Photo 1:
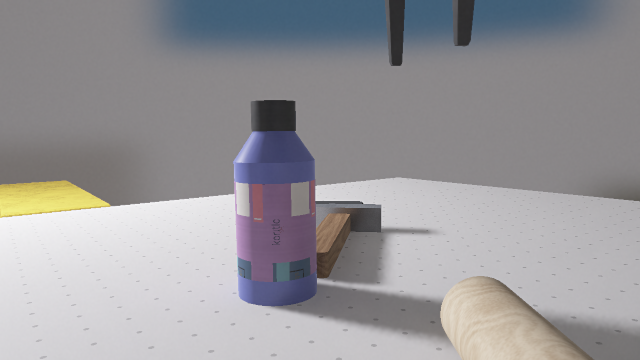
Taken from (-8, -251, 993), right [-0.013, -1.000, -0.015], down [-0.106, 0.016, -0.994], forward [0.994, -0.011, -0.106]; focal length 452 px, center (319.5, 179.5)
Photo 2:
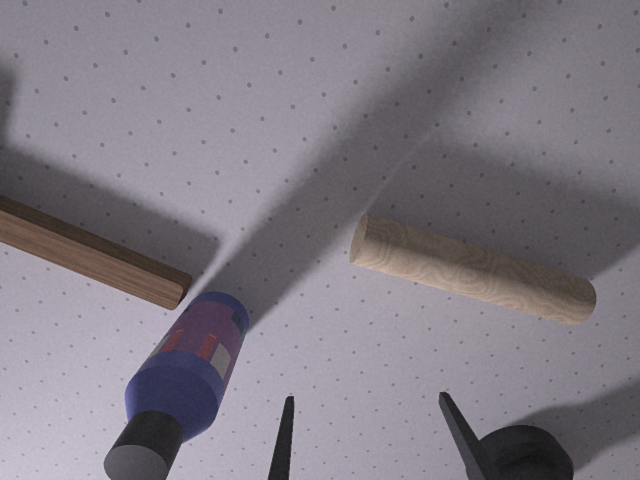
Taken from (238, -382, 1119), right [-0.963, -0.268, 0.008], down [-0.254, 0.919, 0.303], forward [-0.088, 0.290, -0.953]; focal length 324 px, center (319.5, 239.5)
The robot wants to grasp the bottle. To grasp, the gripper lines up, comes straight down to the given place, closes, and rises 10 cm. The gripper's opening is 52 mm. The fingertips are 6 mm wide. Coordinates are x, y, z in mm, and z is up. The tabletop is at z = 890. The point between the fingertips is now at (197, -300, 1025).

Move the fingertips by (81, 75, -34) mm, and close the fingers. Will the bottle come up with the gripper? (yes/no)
yes

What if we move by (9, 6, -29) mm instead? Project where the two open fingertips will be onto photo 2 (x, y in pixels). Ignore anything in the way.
(275, 357) and (391, 353)

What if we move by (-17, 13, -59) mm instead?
(326, 342) and (421, 339)

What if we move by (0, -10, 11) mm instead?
(299, 403) and (463, 398)

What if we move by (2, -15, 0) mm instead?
(299, 367) and (449, 363)

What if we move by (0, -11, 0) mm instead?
(302, 376) and (451, 372)

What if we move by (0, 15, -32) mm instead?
(290, 373) and (402, 370)
